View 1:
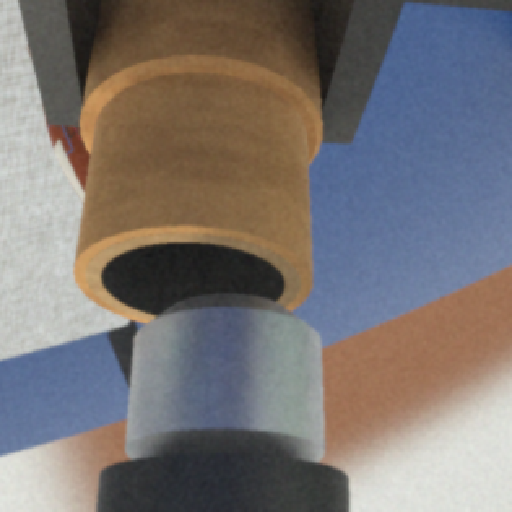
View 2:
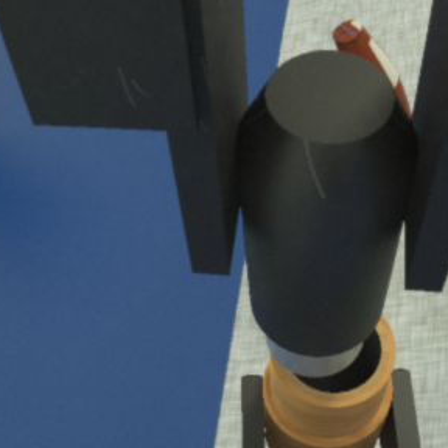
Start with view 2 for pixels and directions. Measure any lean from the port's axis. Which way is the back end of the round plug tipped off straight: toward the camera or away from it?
The back end is tipped toward the camera.
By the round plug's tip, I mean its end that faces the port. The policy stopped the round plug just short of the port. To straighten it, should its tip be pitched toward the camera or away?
Its tip should be pitched toward the camera.
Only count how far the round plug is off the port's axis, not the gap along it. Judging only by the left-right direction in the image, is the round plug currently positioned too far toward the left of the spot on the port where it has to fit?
Yes
